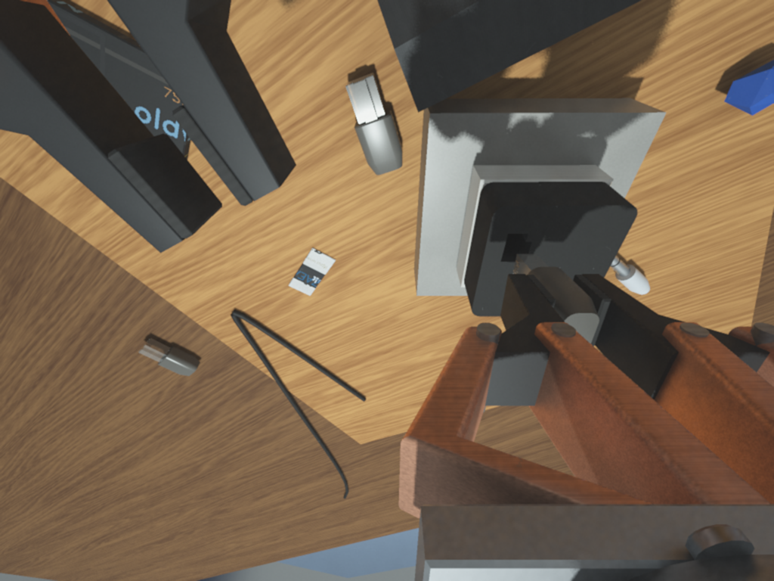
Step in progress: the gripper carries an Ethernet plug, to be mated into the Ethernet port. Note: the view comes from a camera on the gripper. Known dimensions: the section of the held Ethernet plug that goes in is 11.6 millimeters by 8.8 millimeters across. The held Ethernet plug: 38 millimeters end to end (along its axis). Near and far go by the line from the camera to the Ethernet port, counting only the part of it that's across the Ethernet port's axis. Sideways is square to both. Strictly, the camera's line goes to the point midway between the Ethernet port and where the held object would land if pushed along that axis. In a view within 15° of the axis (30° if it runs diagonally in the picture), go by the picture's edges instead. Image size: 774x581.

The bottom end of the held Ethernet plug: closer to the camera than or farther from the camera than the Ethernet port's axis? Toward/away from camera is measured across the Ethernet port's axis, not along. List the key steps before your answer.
Tip at [522, 268], Ethernet port at [514, 248]
Gap along the axis ≈ 7.8 mm
Pushed straight in, it lands at [516, 255]
Its miss has a component of 7.8 px farther from the camera
Scale that way ≈ 2.12 px/mm
Offset = 7.8 / 2.12 = 3.7 mm
Answer: farther
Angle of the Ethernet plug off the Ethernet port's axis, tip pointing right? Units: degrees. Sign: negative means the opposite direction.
-7
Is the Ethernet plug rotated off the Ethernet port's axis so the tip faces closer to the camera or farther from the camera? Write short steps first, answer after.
If it were straight, the Ethernet plug would be seen about 42° from end-on
It's seen about 35° from end-on
Its tail end leans 42 - 35 = 7° closer to the camera, so its tip points farther from the camera
Answer: farther
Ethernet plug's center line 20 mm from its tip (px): [547, 298]
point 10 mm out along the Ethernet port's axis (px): [522, 264]
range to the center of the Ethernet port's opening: 13.2 cm
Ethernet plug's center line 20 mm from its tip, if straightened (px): [542, 307]
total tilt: 11 deg
